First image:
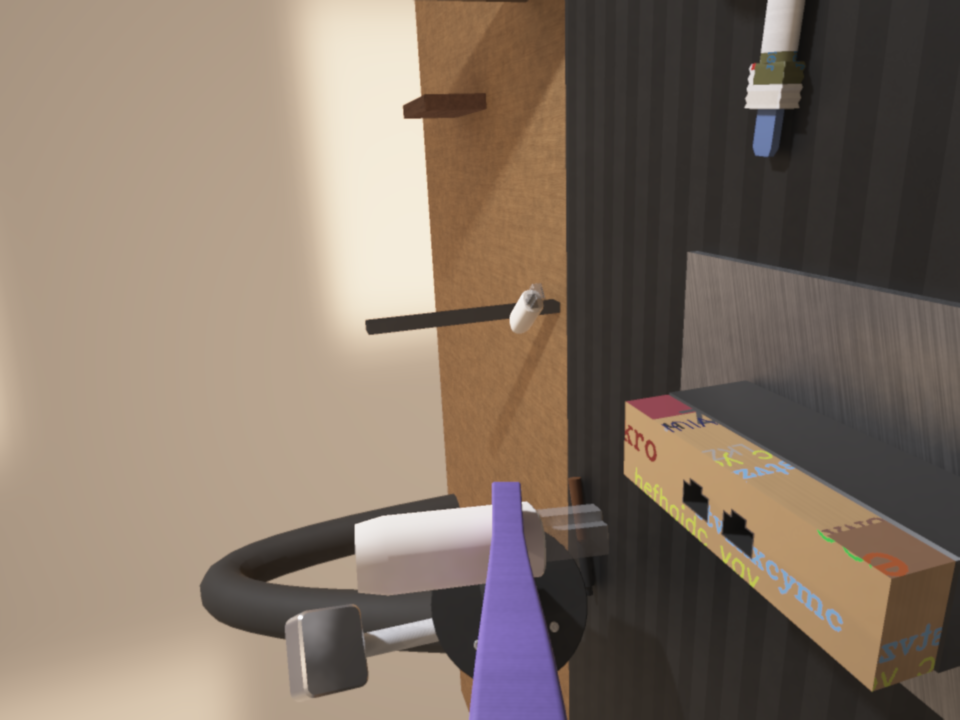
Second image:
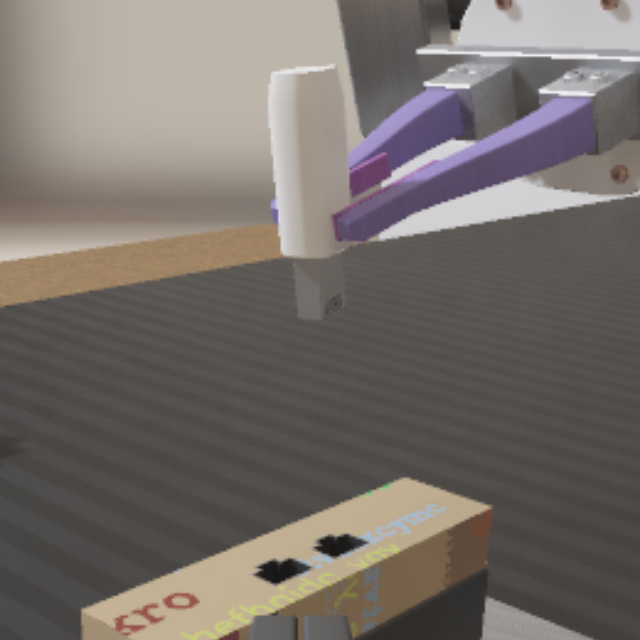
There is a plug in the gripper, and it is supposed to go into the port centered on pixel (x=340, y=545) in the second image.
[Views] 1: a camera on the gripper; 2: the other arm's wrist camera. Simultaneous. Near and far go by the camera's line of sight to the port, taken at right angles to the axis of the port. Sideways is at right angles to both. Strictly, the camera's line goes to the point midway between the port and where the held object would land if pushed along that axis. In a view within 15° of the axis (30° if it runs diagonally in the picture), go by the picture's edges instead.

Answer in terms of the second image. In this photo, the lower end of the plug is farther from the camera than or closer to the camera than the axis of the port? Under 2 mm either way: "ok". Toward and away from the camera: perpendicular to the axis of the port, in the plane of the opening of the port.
Farther

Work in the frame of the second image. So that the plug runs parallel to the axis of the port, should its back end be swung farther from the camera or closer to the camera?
Farther

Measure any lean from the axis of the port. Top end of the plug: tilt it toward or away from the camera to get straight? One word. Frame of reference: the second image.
away

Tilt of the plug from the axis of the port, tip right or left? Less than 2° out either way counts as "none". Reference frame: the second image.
Right

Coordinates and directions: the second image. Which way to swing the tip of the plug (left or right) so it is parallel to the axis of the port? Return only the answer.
Left

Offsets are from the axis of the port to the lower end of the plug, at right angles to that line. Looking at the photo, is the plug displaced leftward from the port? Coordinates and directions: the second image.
Yes

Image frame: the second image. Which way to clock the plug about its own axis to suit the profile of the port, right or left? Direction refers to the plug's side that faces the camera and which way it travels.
Left
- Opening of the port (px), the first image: [737, 533]
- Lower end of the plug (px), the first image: [599, 530]
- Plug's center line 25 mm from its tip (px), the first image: [491, 542]
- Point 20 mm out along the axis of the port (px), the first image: [674, 548]
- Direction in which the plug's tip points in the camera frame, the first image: [0.98, -0.06, 0.19]
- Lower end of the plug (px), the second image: [322, 312]
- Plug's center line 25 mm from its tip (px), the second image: [314, 206]
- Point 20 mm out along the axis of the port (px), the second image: [343, 467]
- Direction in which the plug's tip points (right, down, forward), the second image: [0.08, 0.89, 0.45]
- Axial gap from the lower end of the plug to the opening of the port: 50.1 mm
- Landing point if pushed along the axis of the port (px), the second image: [317, 504]
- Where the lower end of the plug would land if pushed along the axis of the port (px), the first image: [782, 490]

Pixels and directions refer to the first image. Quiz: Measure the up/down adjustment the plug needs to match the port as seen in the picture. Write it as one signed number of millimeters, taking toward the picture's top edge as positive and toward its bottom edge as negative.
-8.0 mm

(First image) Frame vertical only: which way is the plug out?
Toward the top

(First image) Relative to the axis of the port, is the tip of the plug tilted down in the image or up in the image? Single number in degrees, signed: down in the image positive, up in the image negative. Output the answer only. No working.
6

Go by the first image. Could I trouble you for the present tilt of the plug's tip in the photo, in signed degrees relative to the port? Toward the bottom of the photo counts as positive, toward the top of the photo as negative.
+6°

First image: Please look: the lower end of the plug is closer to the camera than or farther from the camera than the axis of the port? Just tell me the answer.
Closer

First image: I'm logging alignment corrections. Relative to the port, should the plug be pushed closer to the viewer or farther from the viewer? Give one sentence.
It should be pushed farther from the viewer.
